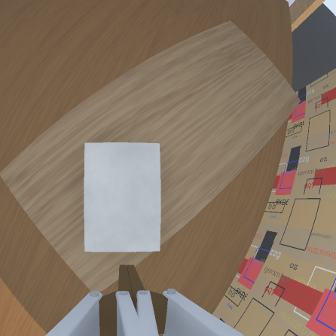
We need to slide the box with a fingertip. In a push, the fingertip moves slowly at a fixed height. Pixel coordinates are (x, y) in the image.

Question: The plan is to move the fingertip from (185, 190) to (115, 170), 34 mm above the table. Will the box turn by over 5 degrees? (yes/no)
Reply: yes
